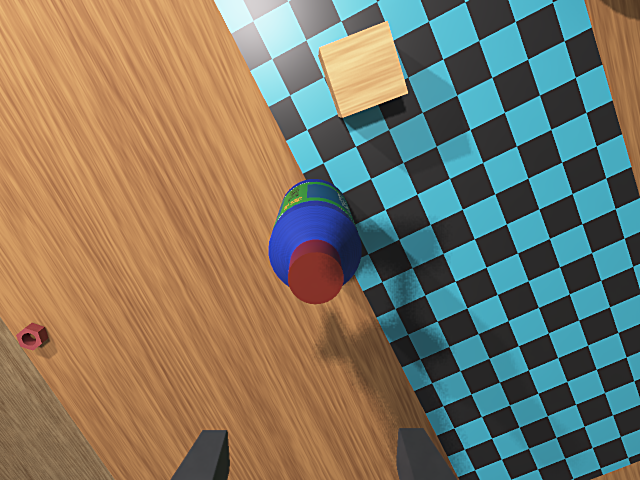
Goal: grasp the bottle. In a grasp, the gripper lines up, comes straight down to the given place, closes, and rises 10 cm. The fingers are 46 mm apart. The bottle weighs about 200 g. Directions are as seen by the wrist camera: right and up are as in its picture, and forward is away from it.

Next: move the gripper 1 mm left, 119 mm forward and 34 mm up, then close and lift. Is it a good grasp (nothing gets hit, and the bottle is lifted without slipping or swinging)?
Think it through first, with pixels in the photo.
Open fingertips: (273, 280) and (356, 280)
Their height above the table: 125 mm
Way in: clear.
The fingers overlap it by 20 mm from their tips.
Width at the pads: 27 mm
Once gripped, the pads press on it about 10° from head-on.
Weight: about 200 g
Center of mass: (314, 232), 9 mm horizontally from the middle of where it's gripped
The pads can hold that.
Answer: Yes.

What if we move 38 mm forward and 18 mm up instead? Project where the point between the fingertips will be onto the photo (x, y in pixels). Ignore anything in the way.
(315, 344)

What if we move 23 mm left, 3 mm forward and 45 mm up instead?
(230, 280)

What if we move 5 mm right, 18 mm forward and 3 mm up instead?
(330, 409)

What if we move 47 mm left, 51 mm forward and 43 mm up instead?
(194, 274)

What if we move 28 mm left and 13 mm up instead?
(209, 398)

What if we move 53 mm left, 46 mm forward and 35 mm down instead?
(175, 479)
